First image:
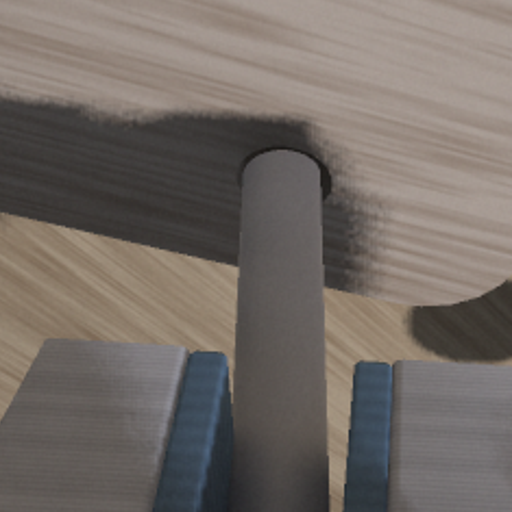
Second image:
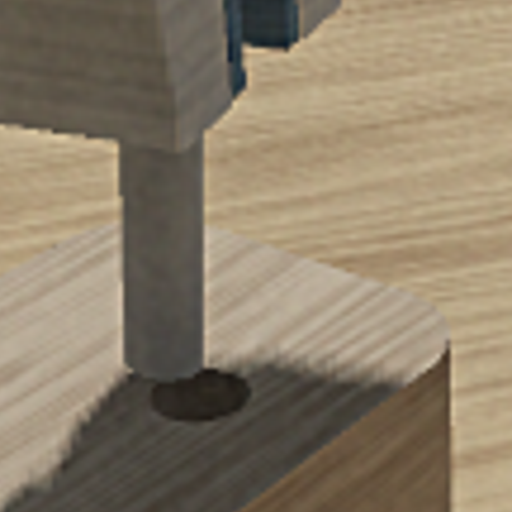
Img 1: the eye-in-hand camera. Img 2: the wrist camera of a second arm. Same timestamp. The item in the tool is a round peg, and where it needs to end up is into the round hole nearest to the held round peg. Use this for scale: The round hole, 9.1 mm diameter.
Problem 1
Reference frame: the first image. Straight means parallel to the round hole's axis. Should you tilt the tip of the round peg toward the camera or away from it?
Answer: away
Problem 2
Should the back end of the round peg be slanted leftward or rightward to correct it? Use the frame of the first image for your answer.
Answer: It should be slanted leftward.
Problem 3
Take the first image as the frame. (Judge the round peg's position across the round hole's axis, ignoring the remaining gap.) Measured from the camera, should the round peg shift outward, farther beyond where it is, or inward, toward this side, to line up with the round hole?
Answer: Outward
